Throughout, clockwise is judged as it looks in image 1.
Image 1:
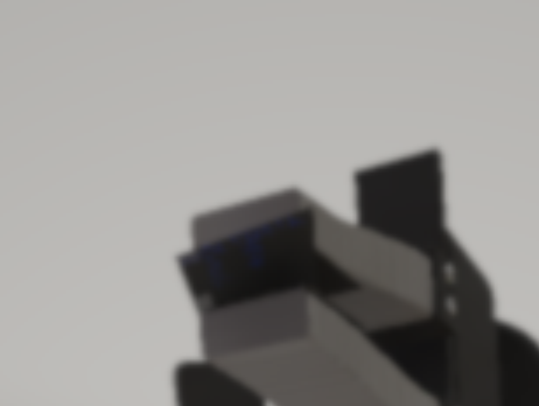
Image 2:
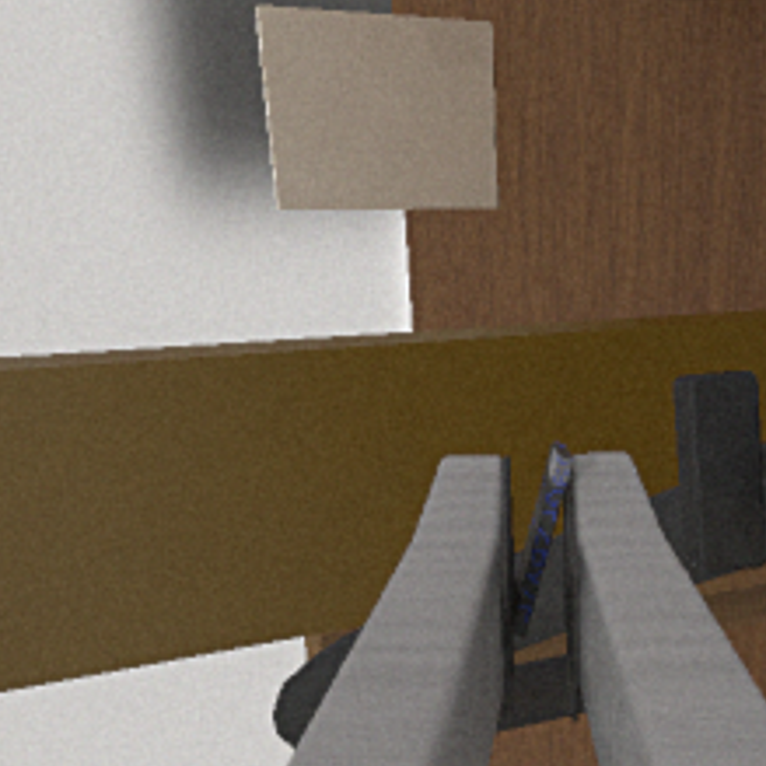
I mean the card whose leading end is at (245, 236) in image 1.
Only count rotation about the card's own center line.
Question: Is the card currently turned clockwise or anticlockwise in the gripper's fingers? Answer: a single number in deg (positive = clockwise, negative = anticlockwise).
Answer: -16

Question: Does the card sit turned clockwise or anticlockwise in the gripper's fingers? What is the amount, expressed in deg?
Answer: anticlockwise, 16°
